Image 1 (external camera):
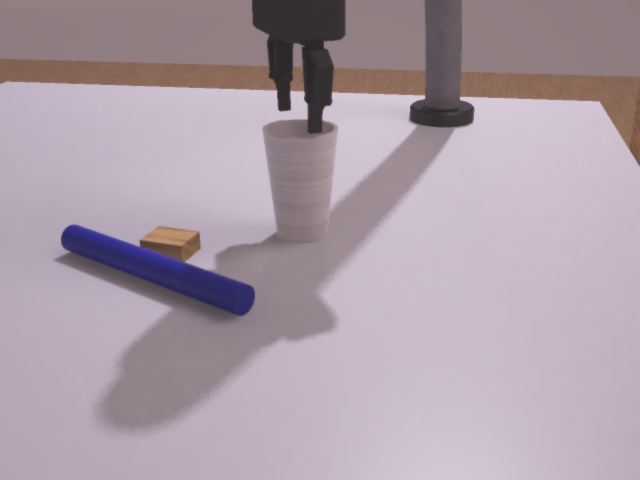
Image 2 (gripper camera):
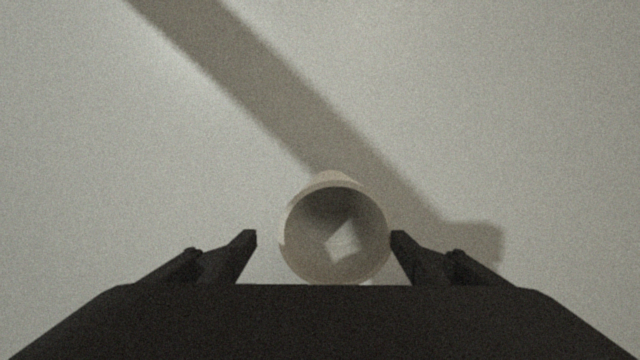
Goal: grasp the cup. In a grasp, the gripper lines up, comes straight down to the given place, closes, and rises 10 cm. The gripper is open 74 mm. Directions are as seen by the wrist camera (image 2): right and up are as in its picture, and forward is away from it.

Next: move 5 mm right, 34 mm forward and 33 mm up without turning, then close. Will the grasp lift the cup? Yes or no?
No

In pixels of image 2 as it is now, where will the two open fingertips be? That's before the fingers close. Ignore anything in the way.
[277, 179] and [382, 179]

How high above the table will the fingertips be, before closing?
66 mm

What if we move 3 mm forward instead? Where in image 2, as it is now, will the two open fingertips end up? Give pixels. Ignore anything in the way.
[258, 237] and [388, 237]

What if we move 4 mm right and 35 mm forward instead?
[275, 226] and [381, 226]

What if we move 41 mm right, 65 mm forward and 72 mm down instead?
[327, 305] and [416, 306]

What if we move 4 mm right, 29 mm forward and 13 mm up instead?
[274, 207] and [383, 208]

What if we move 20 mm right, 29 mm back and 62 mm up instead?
[284, 111] and [457, 111]

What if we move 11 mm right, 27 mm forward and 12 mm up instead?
[283, 211] and [394, 211]

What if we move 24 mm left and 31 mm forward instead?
[234, 227] and [341, 227]

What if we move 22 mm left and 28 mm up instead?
[216, 188] and [349, 189]
